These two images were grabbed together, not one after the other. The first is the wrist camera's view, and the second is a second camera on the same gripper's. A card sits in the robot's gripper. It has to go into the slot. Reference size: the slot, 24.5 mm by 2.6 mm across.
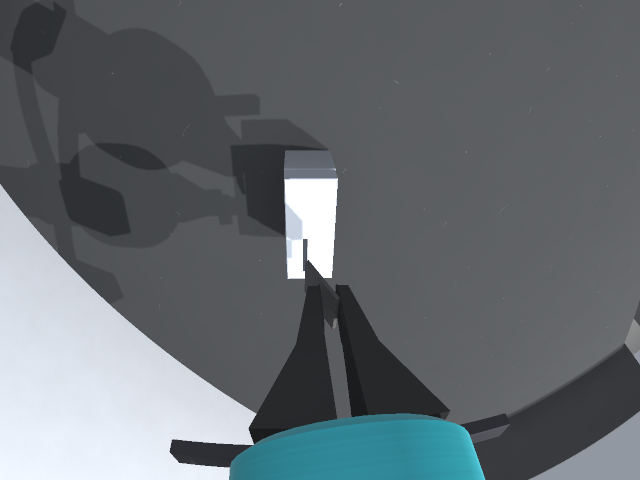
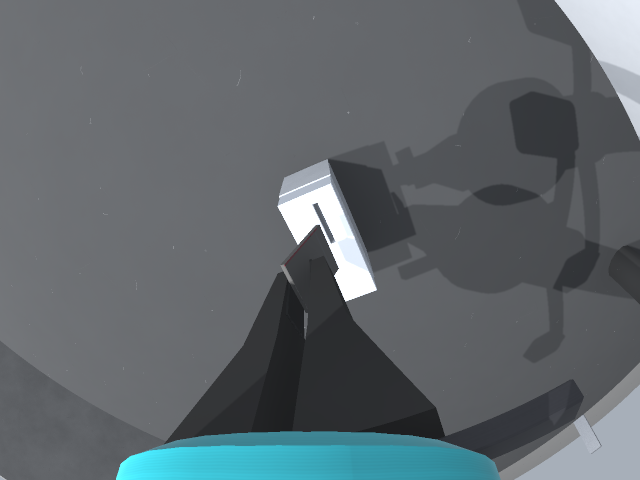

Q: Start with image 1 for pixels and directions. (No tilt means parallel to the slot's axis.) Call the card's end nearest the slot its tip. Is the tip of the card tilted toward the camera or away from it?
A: toward
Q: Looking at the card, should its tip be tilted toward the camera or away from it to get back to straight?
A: away
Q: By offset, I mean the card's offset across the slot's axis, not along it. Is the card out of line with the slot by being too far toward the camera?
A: Yes
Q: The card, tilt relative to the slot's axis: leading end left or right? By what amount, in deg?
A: Left, 26°
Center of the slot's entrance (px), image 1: (305, 255)
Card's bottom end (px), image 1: (306, 276)
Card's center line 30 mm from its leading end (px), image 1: (334, 311)
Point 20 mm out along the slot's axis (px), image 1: (306, 276)
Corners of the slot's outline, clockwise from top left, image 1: (302, 239), (307, 239), (306, 271), (302, 271)
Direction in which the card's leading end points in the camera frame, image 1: [-0.50, -0.54, 0.68]
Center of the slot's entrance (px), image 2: (324, 224)
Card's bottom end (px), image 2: (327, 247)
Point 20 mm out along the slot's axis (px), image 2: (326, 241)
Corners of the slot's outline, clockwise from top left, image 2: (312, 204), (317, 202), (335, 242), (331, 244)
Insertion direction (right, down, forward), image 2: [-0.02, -0.46, 0.89]
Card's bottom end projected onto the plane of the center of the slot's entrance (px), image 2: (325, 226)
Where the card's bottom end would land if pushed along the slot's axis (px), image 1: (304, 253)
